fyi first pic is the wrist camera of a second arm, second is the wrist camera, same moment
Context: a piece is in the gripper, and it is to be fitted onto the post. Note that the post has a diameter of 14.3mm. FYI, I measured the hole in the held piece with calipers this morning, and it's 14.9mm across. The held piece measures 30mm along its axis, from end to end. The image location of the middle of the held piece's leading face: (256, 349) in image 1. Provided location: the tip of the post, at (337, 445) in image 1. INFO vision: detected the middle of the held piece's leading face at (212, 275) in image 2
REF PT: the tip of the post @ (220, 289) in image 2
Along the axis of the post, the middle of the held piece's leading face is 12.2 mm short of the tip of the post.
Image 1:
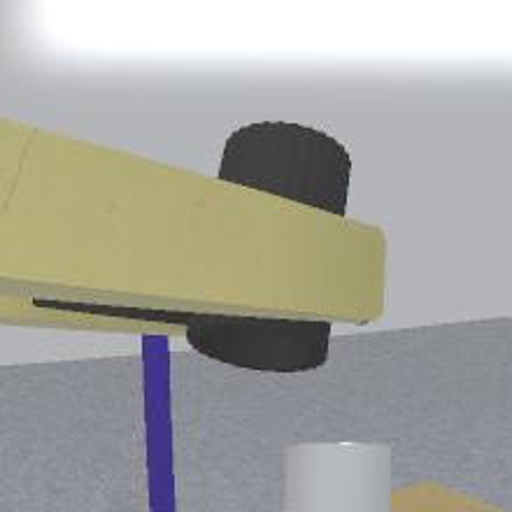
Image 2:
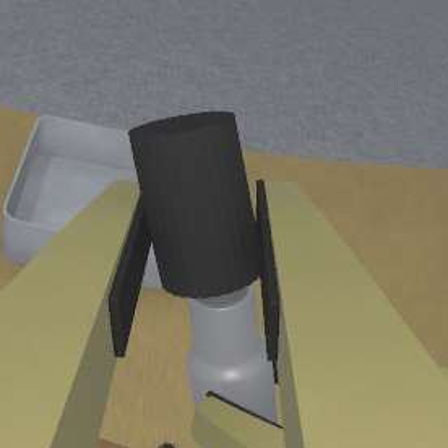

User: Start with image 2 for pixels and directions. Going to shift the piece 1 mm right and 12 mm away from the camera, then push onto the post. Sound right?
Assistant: No. Swing the piece's tail end 5° right and 10° towards the camera, pivoting on its leading end. Then make that move, and guide it straight on.

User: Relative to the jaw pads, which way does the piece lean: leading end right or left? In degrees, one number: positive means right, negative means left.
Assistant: +10
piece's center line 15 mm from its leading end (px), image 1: (272, 247)
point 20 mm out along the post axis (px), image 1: (339, 302)
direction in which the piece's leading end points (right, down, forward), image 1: [-0.10, 0.88, -0.46]
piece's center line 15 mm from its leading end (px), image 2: (197, 201)
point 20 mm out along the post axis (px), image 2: (210, 209)
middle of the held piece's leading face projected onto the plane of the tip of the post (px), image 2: (219, 324)
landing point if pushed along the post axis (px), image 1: (253, 441)
